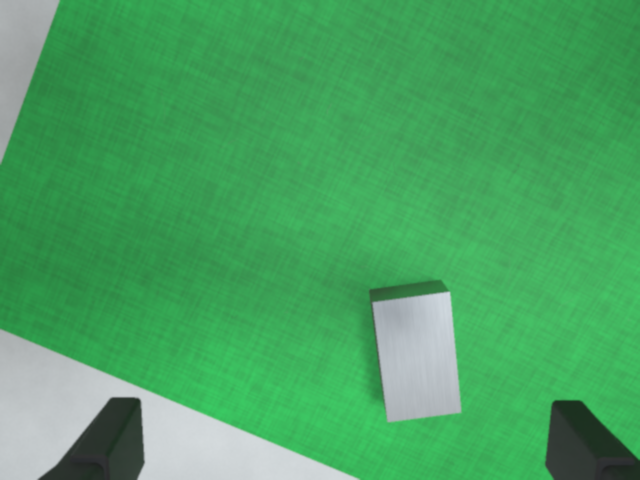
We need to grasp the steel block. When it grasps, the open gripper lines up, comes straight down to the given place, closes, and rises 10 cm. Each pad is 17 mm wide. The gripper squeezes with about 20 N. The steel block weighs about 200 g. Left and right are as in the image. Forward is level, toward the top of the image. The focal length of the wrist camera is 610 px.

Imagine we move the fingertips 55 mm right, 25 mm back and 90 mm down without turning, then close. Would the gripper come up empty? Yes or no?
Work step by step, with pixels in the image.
Open fingertips: [341, 368] and [593, 369]
Their height above the table: 10 mm
Way in: clear.
The fingers overlap it by 7 mm from their tips.
Width at the pads: 31 mm
Once gripped, the pads press on it head-on.
Weight: about 200 g
Center of mass: [414, 350], 7 mm horizontally from the middle of where it's gripped
The pads can hold that.
Answer: No
